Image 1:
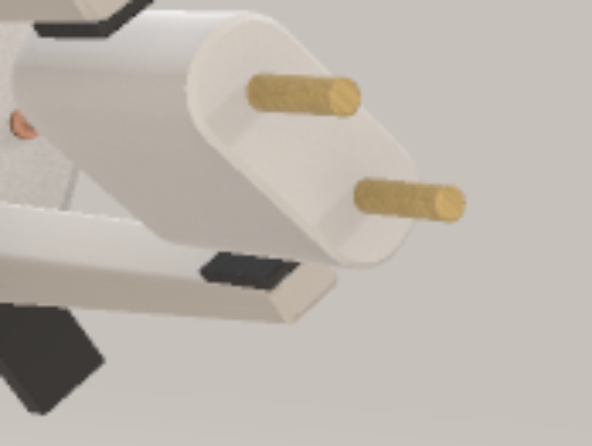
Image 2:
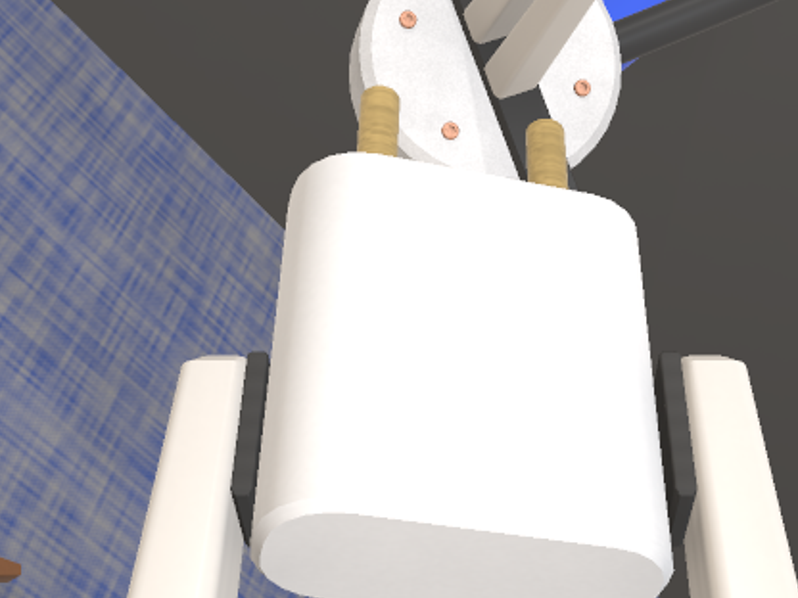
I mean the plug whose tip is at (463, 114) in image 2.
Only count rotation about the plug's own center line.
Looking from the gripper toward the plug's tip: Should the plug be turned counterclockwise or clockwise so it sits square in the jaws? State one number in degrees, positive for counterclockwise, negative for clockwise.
15
